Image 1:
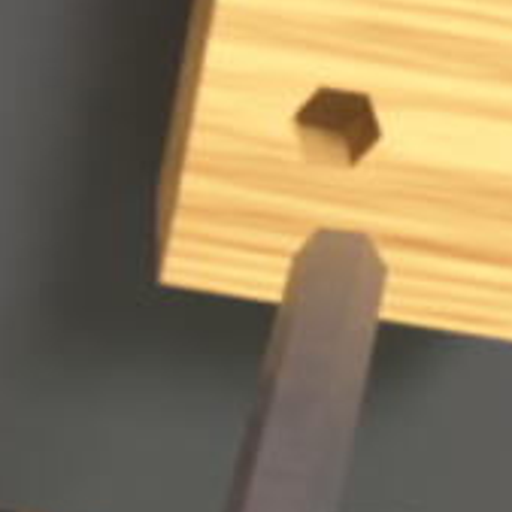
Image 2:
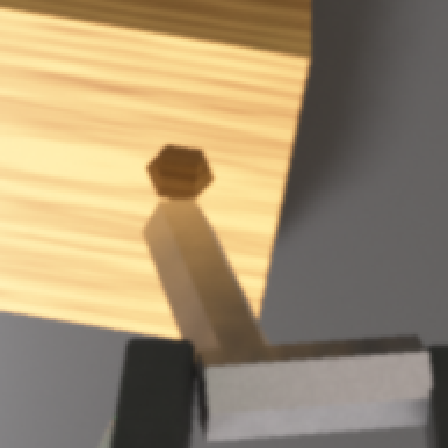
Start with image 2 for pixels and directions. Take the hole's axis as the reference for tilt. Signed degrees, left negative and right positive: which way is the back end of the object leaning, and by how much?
+10°
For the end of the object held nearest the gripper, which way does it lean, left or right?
right
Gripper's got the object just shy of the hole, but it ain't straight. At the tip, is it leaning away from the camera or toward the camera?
Away
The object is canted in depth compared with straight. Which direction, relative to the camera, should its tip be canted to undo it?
Toward the camera
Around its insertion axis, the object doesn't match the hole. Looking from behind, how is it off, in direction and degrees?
Counter-clockwise by 9°
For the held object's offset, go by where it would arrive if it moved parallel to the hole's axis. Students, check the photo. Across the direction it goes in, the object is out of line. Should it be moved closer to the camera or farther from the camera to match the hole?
Farther
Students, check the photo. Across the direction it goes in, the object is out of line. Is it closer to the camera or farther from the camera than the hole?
Closer
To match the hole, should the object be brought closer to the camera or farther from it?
Farther
